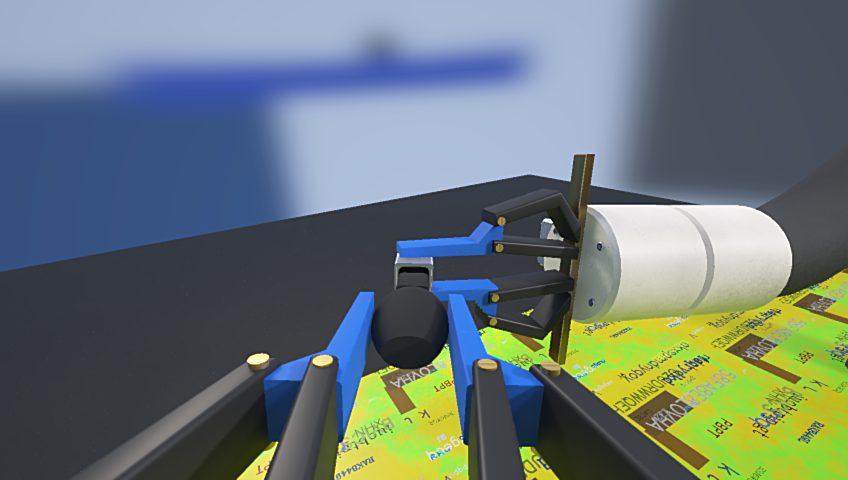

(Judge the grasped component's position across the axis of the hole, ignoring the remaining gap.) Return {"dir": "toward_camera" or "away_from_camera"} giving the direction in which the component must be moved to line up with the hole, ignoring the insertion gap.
{"dir": "away_from_camera"}
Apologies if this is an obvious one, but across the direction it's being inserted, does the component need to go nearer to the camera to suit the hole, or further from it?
further
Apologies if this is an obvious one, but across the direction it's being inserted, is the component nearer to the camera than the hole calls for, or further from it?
nearer
